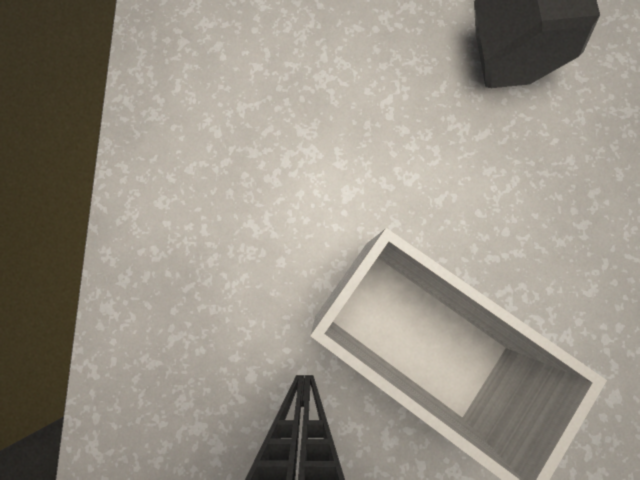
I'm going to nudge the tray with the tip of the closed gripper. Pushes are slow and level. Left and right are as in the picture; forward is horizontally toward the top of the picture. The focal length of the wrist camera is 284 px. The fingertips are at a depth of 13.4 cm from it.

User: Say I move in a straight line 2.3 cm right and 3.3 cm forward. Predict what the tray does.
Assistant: It slides, and turns clockwise by about 15° (seen from above).
